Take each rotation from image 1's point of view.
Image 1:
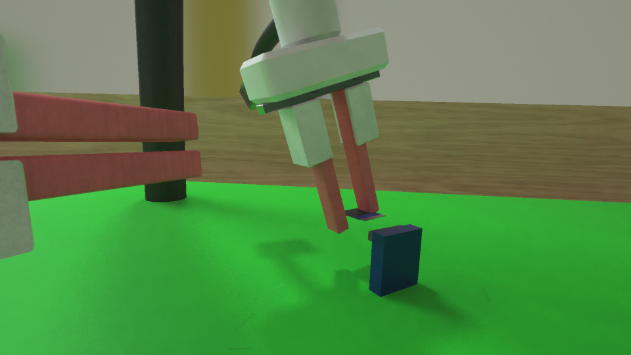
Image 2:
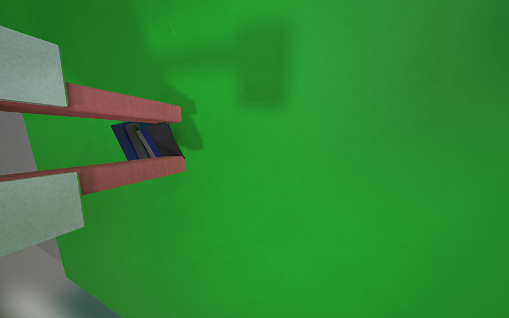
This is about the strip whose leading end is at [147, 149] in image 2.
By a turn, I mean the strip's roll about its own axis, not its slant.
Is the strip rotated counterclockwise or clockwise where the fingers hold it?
clockwise
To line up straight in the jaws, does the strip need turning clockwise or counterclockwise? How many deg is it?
counterclockwise, 21°
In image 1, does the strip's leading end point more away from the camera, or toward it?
toward
